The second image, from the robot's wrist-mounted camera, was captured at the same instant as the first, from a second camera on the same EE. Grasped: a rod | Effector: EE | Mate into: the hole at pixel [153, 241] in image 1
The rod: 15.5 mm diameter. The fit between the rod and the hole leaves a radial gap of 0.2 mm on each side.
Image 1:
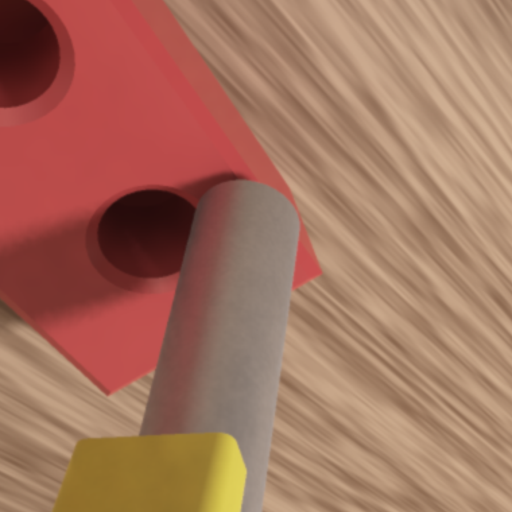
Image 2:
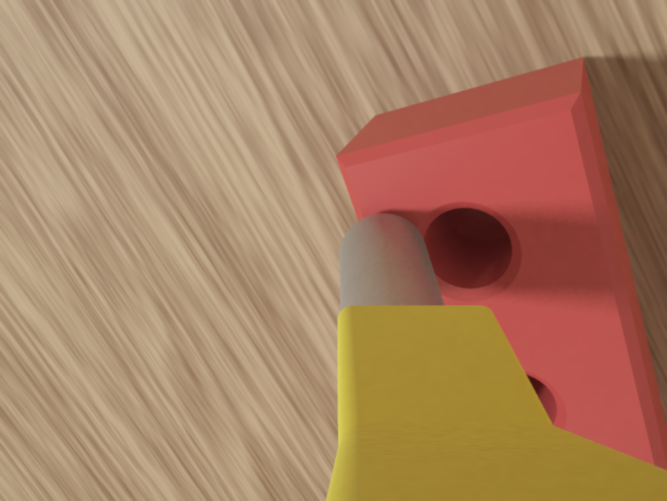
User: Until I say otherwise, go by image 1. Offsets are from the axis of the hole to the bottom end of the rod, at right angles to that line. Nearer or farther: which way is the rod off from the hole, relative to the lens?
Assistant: Nearer

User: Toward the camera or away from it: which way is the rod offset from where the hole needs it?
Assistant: Toward

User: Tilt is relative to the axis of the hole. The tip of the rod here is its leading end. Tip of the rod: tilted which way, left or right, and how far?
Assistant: 17.3° to the right

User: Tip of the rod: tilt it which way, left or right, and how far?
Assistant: 17.3° to the left

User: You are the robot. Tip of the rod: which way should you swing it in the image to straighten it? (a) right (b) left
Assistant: b

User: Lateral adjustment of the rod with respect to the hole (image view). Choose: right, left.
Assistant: Left

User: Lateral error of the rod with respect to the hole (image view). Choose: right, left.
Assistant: Right

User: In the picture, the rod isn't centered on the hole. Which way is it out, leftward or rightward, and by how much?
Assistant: Rightward, 14 mm

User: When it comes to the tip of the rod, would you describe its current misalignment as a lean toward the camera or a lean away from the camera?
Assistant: Toward
